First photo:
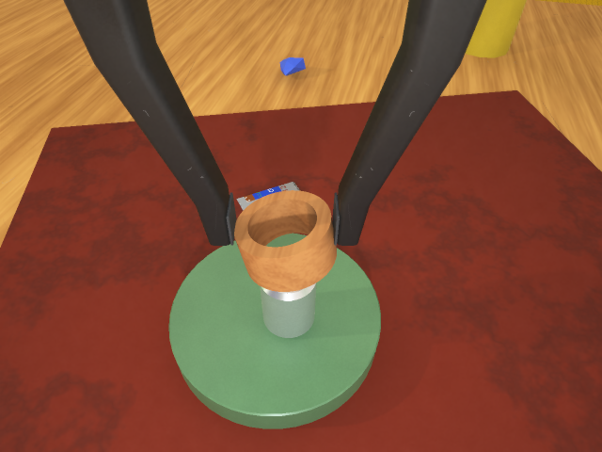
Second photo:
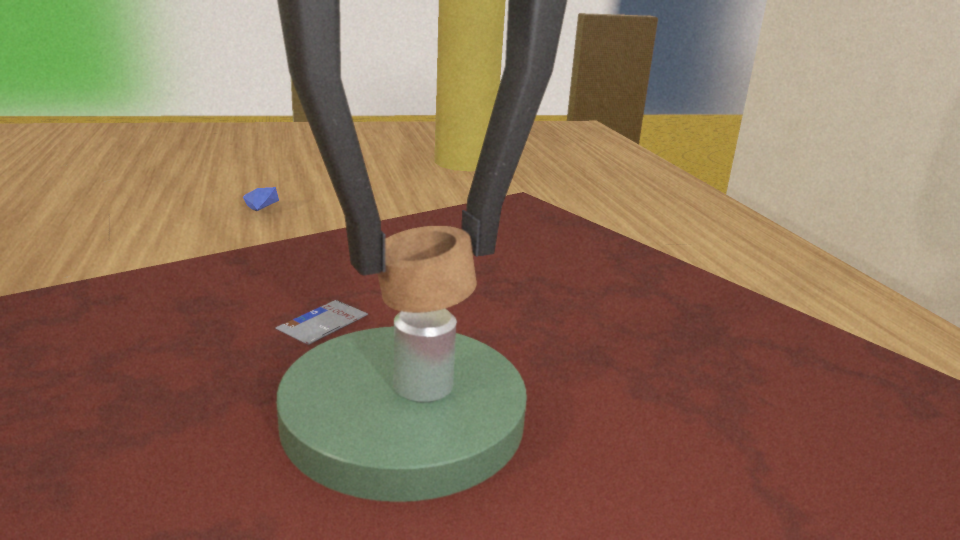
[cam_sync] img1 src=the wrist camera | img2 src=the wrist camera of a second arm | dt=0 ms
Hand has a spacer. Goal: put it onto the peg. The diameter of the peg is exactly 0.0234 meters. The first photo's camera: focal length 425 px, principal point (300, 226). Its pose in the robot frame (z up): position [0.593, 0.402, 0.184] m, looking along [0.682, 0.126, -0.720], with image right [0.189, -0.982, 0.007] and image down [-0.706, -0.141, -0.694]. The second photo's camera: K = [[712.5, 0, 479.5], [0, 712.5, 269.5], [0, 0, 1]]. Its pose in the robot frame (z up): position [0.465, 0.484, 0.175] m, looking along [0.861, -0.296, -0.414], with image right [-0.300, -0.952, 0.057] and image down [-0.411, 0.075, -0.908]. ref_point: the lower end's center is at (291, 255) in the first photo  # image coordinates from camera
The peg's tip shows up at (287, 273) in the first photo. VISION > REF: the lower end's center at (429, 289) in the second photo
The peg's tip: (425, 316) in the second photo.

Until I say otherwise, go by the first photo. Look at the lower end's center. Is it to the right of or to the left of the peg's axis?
right
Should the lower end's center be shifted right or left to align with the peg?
left
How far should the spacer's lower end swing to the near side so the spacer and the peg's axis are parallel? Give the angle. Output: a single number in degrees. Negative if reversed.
-4
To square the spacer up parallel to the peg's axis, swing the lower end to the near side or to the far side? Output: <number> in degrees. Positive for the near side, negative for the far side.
-4
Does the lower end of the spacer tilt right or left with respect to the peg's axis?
right
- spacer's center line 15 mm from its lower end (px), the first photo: (283, 227)
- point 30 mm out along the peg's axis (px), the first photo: (286, 220)
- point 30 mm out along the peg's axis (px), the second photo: (427, 242)
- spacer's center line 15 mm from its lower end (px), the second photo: (423, 252)
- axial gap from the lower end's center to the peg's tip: 10.9 mm
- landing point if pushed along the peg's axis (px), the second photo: (428, 315)
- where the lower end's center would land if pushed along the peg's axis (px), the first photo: (291, 273)
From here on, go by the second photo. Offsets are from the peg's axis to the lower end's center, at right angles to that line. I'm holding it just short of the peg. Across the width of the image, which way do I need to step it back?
To the left.
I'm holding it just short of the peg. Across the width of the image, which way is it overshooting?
To the right.
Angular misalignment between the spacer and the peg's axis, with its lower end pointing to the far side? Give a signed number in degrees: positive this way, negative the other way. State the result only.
1
